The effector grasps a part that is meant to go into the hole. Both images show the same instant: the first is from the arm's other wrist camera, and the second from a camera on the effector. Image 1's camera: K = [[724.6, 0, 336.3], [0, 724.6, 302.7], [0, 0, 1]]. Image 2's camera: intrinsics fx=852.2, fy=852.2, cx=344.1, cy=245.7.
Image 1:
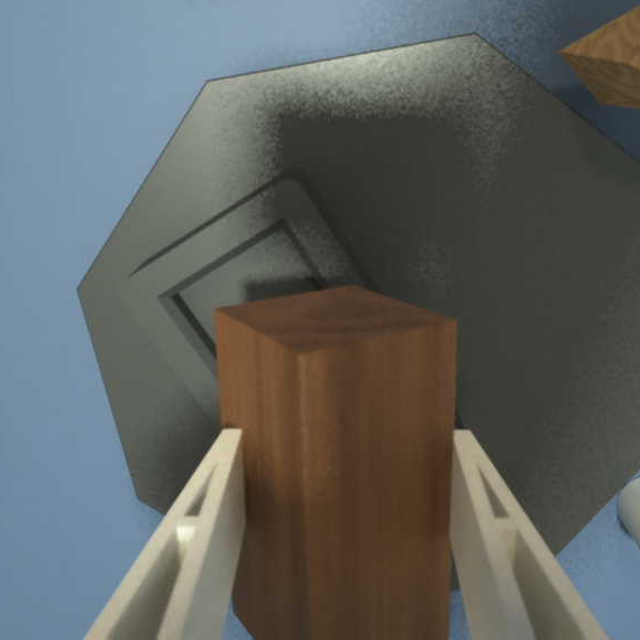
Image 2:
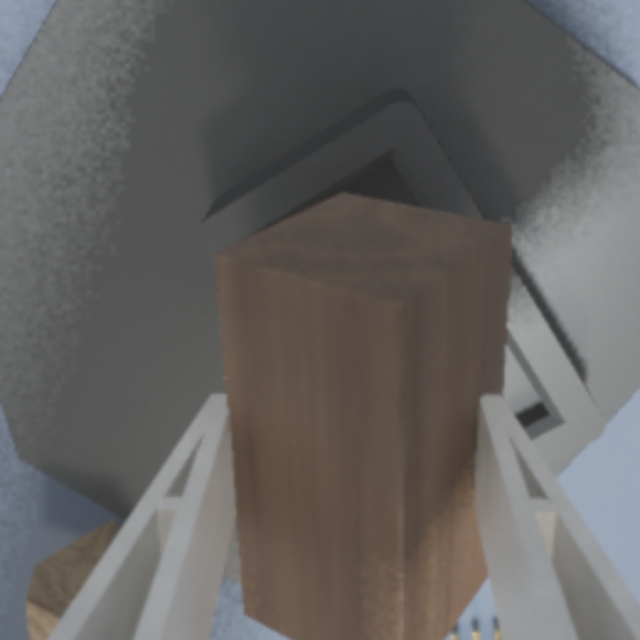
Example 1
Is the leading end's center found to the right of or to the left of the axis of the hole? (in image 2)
Right

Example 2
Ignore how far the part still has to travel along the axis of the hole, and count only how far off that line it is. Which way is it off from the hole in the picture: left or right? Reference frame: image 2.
Right

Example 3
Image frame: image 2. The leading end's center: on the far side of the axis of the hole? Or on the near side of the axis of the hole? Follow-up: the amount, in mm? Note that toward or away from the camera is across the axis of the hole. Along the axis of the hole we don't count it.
Near side, 2.9 mm

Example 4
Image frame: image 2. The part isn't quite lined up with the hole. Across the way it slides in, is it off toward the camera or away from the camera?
toward

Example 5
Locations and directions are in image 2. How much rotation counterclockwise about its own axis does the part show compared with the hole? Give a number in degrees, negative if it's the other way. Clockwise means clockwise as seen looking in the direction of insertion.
-32

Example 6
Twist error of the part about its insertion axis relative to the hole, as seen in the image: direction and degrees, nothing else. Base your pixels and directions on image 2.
clockwise 32°

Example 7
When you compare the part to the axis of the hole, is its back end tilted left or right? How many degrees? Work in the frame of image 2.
Left, 33°
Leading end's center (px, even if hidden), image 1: [291, 447]
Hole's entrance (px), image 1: [301, 377]
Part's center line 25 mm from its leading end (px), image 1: [368, 506]
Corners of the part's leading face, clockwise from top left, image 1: [215, 310], [348, 287], [352, 559], [234, 606]
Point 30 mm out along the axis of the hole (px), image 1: [291, 446]
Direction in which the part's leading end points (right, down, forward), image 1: [-0.54, -0.21, 0.82]
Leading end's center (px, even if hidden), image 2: [421, 384]
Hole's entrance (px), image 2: [408, 334]
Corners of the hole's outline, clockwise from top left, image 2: [255, 244], [391, 161], [552, 419], [423, 486]
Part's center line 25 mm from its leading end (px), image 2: [329, 467]
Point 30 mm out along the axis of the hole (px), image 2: [421, 417]
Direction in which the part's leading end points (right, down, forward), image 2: [0.56, -0.32, 0.77]
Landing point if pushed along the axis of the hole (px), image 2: [411, 319]
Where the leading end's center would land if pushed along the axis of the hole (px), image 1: [300, 390]

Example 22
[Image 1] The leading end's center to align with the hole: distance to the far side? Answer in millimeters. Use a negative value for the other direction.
-3.1

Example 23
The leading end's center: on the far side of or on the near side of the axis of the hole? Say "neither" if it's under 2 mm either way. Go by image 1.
Far side
